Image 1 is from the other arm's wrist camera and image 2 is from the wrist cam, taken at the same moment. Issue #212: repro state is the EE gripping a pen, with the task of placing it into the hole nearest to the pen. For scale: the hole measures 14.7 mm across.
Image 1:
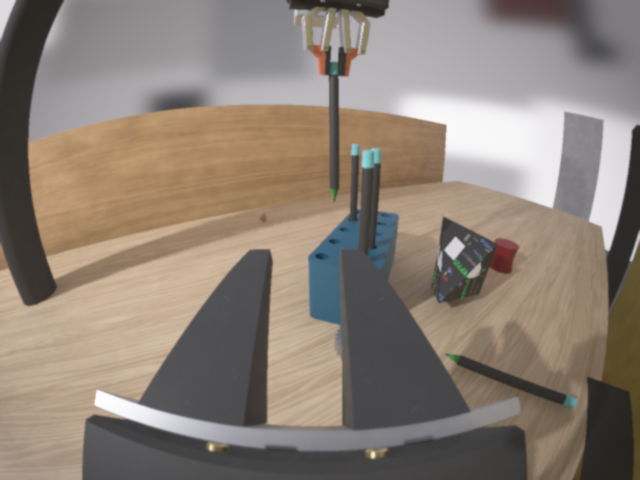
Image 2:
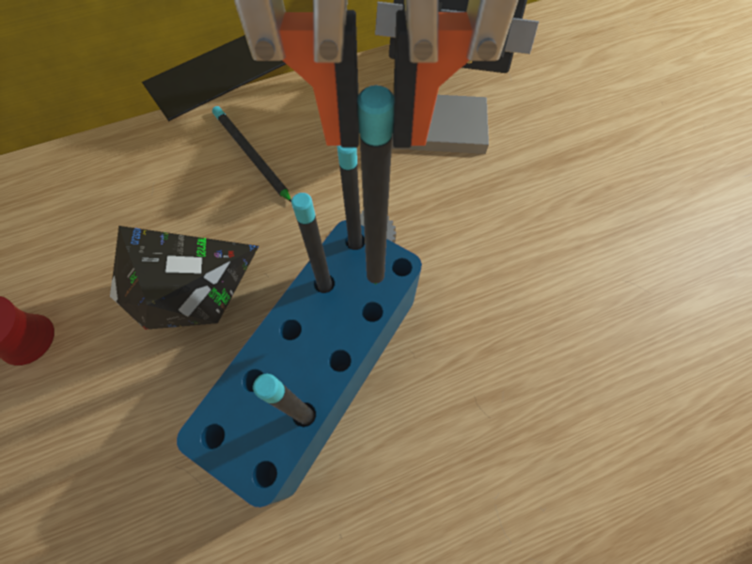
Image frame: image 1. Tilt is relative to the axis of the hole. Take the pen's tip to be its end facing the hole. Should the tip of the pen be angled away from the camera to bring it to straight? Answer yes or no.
yes

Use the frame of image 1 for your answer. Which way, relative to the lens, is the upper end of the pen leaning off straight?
Away from the lens

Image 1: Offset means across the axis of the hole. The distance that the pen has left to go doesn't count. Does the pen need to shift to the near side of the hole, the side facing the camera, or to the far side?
far

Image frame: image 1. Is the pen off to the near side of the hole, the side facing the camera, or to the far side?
near

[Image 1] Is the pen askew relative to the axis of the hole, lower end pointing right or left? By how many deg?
right, 1°
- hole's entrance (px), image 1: (335, 241)
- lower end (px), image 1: (334, 201)
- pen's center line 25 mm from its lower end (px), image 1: (334, 178)
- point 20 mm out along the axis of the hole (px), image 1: (335, 224)
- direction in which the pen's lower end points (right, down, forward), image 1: [0.01, 0.94, 0.34]
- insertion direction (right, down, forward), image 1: [0.00, 0.92, 0.39]
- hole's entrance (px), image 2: (372, 311)
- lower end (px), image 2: (375, 283)
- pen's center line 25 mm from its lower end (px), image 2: (375, 267)
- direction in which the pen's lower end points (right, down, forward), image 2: [0.00, 0.35, 0.94]
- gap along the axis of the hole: 45.3 mm
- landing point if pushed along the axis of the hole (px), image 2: (375, 309)
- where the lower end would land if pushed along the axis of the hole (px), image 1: (333, 241)
